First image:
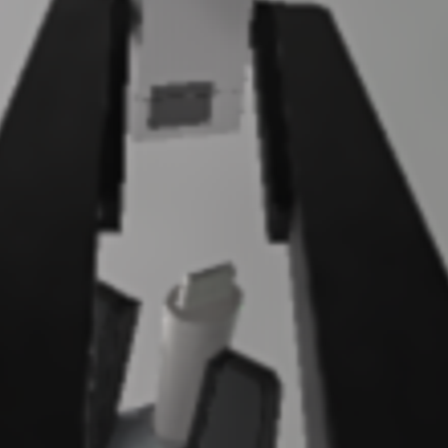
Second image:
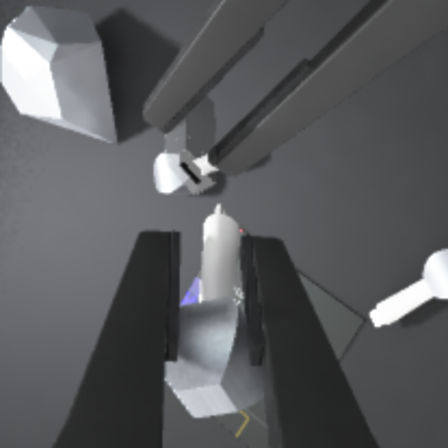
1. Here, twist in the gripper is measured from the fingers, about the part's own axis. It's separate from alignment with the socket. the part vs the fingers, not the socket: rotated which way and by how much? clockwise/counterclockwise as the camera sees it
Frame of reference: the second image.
counterclockwise, 26°

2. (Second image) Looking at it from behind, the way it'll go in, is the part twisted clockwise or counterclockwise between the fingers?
counterclockwise

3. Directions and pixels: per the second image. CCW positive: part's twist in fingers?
+26°

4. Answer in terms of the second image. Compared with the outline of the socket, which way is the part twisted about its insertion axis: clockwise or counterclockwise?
It's twisted clockwise.

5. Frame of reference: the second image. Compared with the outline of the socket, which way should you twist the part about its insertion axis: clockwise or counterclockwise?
Twist it counterclockwise.

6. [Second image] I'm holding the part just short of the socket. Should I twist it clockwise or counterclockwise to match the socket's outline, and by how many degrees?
Counterclockwise, 13 degrees.

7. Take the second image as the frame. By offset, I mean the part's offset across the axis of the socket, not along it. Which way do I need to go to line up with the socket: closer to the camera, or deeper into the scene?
Deeper into the scene.

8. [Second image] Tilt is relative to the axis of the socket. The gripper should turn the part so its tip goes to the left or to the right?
So the tip goes to the left.

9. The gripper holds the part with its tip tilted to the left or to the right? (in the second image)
The tip is tilted to the right.

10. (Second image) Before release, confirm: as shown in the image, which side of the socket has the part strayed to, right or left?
Right

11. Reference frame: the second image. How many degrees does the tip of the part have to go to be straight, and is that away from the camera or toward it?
3°, away from the camera
